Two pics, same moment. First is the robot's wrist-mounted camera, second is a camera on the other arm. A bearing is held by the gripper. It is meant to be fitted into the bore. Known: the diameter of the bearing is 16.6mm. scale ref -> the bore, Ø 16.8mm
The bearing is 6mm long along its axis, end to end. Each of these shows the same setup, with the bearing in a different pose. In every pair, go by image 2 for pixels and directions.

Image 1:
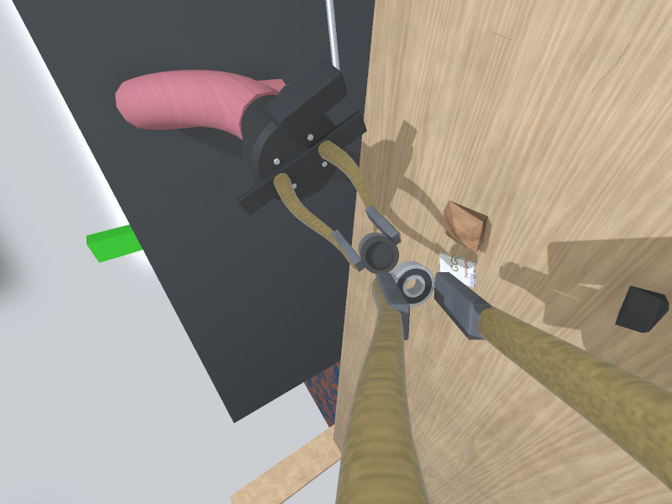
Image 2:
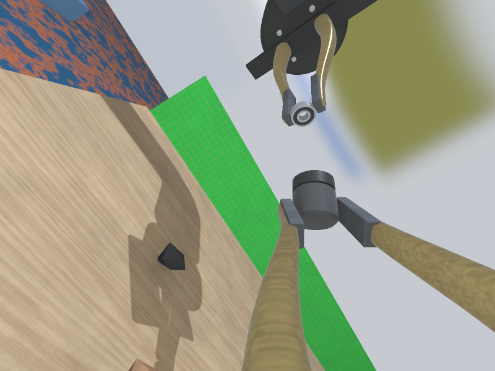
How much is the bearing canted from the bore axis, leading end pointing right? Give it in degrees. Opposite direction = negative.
7.6

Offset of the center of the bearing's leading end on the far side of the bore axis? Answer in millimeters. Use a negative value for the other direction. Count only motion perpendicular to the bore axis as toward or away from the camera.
0.7
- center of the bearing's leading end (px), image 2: (303, 116)
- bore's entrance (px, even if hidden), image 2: (312, 181)

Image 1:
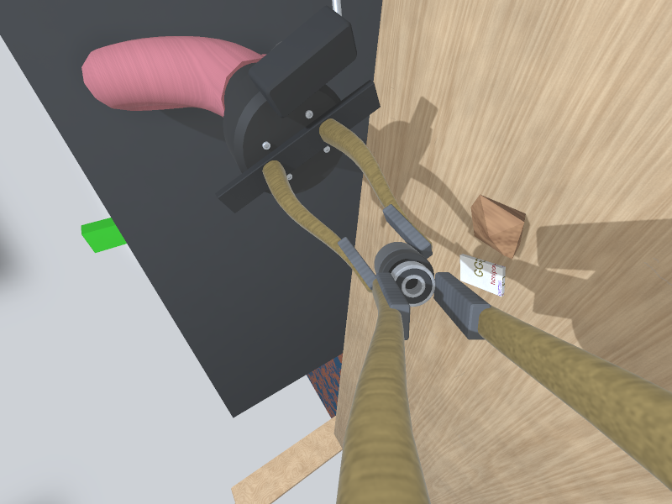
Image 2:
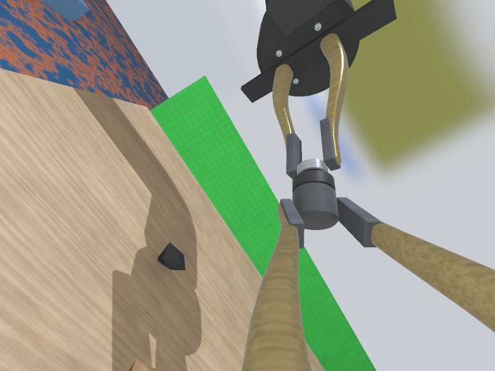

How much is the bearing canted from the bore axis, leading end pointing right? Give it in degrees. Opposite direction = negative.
0.0

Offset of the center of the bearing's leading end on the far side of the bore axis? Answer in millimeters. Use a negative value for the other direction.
0.0
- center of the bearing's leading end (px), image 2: (312, 176)
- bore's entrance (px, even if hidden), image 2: (312, 181)

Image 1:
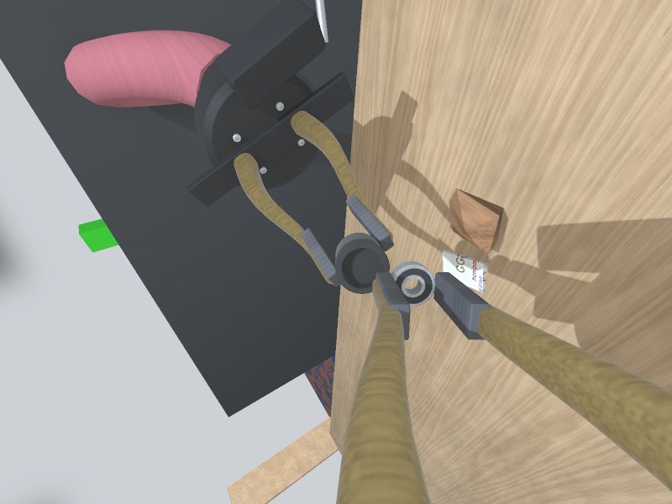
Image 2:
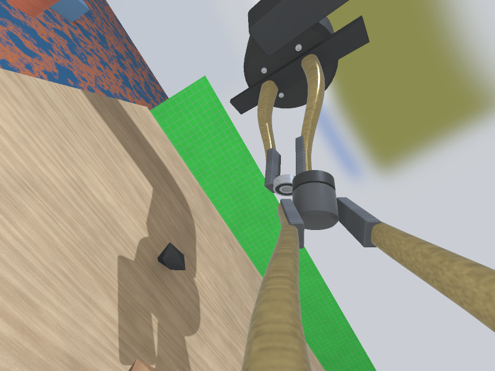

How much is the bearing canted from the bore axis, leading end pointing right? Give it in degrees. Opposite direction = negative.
0.0

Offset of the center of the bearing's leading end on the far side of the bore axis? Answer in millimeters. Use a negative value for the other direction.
12.3
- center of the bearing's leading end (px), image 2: (286, 189)
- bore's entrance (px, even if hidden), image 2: (312, 181)

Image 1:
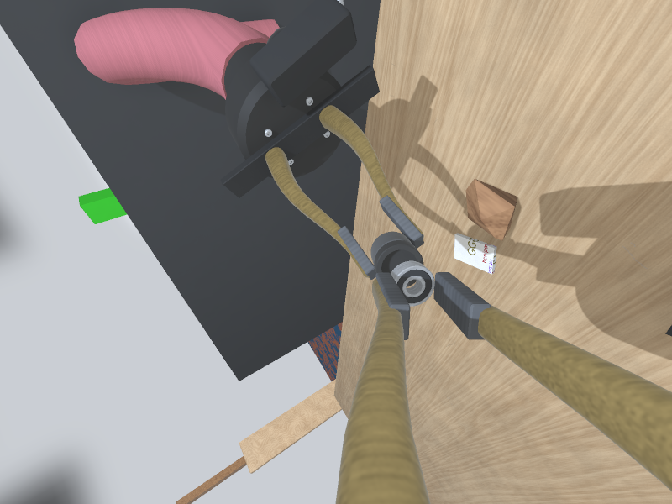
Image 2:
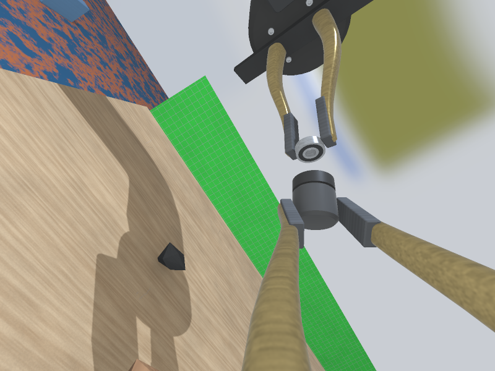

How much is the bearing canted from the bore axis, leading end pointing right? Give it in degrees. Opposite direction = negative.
7.3

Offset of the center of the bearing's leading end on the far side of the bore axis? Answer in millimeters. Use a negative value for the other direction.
-1.8
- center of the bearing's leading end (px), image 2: (310, 153)
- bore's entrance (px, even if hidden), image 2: (312, 181)

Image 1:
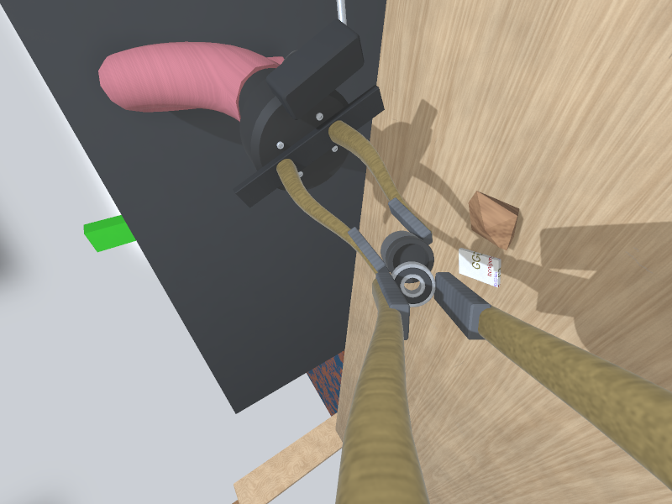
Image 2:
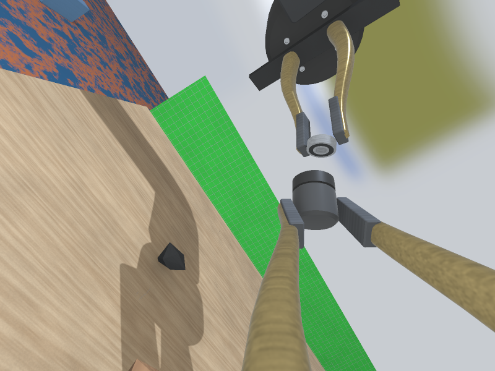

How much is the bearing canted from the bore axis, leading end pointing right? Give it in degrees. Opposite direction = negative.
-7.4
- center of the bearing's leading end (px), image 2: (321, 150)
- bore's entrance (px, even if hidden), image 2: (312, 181)

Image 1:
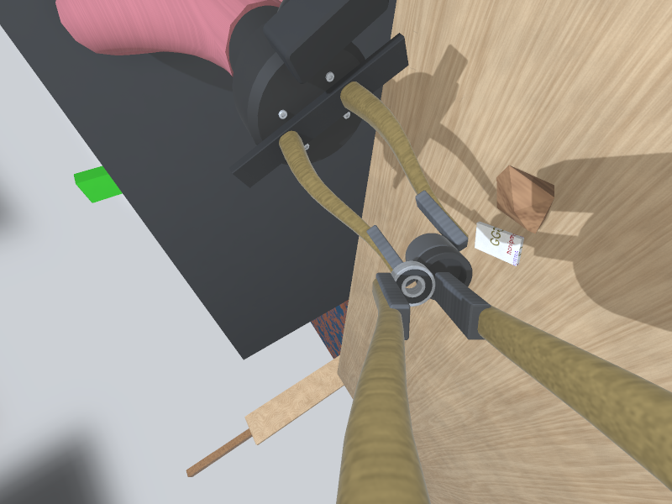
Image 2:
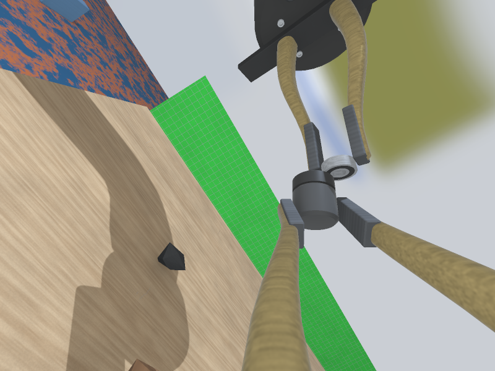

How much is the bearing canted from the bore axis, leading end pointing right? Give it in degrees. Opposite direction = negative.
2.9

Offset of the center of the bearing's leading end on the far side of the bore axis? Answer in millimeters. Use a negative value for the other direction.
-3.8
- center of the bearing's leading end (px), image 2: (339, 173)
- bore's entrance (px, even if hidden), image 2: (312, 181)
